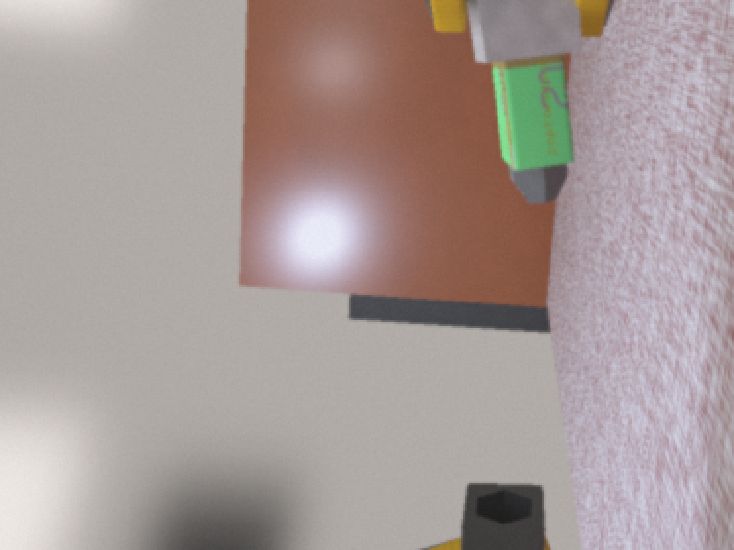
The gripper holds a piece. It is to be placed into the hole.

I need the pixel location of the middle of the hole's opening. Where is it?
(504, 506)
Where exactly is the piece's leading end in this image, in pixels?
(541, 200)
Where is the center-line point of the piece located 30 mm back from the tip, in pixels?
(524, 49)
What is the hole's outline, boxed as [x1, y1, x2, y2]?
[475, 490, 531, 523]
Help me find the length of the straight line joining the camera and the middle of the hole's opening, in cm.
17.8 cm
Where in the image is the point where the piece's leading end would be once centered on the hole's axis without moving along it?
(514, 199)
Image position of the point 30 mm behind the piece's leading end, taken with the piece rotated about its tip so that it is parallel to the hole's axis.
(547, 48)
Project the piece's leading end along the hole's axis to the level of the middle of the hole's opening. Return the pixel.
(530, 506)
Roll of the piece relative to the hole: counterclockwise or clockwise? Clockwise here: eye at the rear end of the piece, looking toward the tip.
counterclockwise
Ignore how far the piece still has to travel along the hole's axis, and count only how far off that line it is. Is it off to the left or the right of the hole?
right
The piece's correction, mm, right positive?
-5 mm
